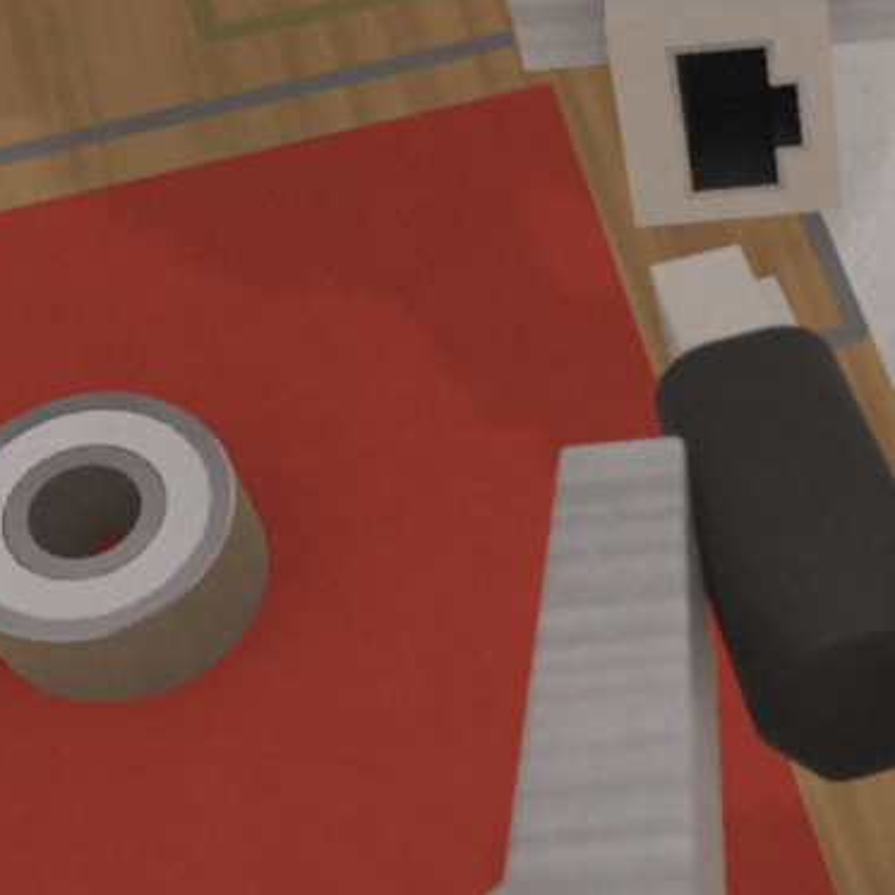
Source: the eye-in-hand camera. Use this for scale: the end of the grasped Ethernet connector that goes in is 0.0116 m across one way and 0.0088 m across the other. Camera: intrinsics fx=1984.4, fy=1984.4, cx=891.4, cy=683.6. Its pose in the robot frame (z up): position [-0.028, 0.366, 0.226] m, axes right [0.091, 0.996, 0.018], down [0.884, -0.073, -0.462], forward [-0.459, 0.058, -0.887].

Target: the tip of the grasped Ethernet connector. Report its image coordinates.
(706, 320)
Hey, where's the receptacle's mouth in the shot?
(728, 120)
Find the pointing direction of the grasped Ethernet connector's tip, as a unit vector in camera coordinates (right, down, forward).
[-0.29, -0.66, 0.69]
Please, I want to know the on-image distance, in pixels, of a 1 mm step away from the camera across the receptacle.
11.4
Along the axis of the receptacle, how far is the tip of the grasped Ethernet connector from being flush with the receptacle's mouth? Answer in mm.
21 mm
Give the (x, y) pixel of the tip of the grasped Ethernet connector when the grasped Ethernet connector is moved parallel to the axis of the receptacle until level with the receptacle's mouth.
(700, 173)
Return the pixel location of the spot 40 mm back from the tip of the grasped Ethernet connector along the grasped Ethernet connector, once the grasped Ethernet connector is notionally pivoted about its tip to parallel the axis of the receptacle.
(724, 705)
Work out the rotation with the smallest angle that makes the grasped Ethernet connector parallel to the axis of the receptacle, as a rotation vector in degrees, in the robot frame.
[3, 1, -11]
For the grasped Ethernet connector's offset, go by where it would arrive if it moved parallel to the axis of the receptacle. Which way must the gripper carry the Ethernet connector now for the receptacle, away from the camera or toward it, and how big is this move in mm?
Toward the camera, 5 mm.
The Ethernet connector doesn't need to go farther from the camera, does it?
No, it doesn't.
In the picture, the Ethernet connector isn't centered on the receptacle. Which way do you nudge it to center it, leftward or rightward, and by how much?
Rightward, 3 mm
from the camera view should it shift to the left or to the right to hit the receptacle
to the right
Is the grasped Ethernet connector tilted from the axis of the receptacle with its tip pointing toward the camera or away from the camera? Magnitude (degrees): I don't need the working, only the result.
Away, 1 degree
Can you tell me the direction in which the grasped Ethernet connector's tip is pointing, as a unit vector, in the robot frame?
[-0.93, -0.20, -0.31]
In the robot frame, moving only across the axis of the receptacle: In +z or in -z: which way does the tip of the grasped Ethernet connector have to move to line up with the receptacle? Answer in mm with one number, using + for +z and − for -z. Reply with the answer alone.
+4
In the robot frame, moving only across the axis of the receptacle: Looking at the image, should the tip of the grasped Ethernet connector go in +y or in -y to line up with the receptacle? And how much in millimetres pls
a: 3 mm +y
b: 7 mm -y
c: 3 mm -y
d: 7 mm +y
a
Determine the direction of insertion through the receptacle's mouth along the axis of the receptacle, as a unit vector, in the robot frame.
[-0.95, 0.00, -0.30]
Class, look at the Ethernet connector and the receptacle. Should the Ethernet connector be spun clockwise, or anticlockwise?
clockwise
